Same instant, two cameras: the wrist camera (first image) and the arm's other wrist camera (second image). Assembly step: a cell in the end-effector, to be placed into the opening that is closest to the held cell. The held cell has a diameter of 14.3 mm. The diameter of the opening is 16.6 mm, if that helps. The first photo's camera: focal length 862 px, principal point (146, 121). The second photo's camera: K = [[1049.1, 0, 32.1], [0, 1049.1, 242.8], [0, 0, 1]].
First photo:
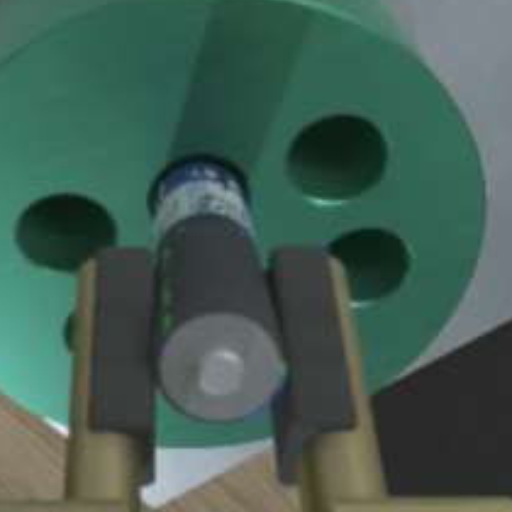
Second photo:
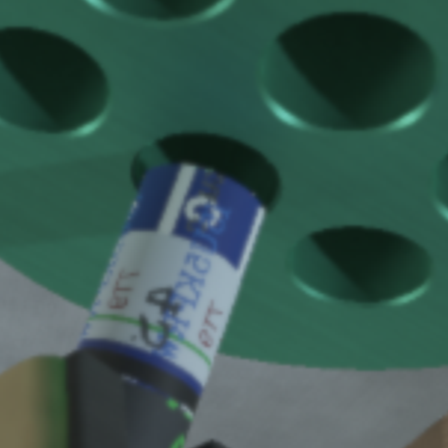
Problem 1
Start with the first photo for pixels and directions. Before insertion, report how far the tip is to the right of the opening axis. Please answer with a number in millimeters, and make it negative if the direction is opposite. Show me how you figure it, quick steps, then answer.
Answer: Tip at (199, 204), opening at (199, 198)
Gap along the axis ≈ 1.7 mm
Pushed straight in, it lands at (198, 198)
Its miss has a component of 1.2 px to the left
Scale that way ≈ 6.07 px/mm
Offset = 1.2 / 6.07 = 0.2 mm
So: -0.2
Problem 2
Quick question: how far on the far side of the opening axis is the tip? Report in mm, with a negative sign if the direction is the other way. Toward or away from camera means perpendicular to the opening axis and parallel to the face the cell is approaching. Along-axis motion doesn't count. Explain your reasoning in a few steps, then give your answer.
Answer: The first photo: tip at (199, 204), opening at (199, 198)
The second photo: tip at (203, 195), opening at (205, 182)
Let g be the gap along the axis, d the offset away from the first photo's camera, and s the offset to the right in the first photo
s ≈ -0.2 mm
In the first photo it looks 0.9 mm out along the axis: 0.57 g + 0.82 d = 0.9
In the second photo it looks 1.5 mm out along the axis: 0.79 g - 0.48 d - 0.39 s = 1.5
Solving: g = 1.7 mm, d = -0.1 mm
So: -0.1
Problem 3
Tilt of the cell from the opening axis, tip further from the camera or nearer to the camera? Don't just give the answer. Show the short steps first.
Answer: If it were straight, the cell would be seen about 35° from end-on
It's seen about 21° from end-on
Its rear end leans 35 - 21 = 14° nearer to the camera, so its tip points further from the camera
So: Further
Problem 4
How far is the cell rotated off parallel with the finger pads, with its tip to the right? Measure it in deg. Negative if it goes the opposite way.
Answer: 0
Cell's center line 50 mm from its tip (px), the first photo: (220, 368)
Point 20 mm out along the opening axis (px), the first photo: (211, 277)
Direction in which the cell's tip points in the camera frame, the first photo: [0.02, -0.26, 0.97]
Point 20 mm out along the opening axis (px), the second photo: (177, 329)
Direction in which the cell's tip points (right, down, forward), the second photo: [0.37, -0.87, 0.33]
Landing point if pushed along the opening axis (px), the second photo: (205, 183)
